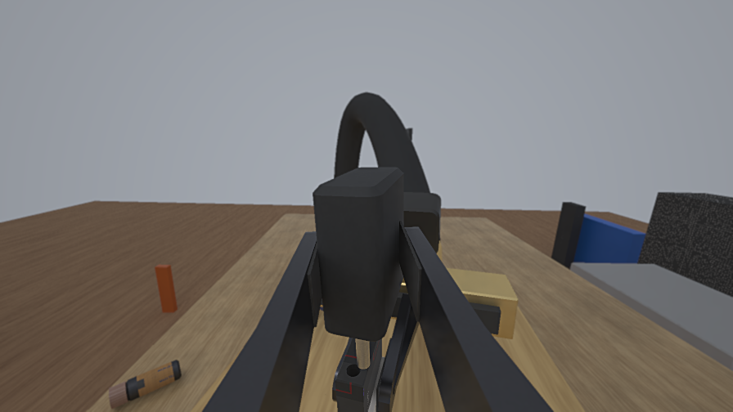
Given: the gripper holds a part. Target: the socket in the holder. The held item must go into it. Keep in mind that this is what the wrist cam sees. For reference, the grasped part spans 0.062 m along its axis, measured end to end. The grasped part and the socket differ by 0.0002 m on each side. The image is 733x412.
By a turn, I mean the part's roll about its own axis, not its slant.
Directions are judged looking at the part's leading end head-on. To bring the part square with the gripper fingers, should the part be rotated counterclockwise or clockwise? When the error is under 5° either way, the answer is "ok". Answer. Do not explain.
Clockwise
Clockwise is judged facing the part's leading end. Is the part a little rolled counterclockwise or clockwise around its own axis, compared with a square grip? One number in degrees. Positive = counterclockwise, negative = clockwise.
19
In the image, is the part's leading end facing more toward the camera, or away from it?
Away
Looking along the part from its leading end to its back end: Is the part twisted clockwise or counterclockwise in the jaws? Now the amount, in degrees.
19° counterclockwise
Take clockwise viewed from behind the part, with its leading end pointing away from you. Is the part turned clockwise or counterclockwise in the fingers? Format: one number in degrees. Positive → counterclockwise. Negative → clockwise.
-19
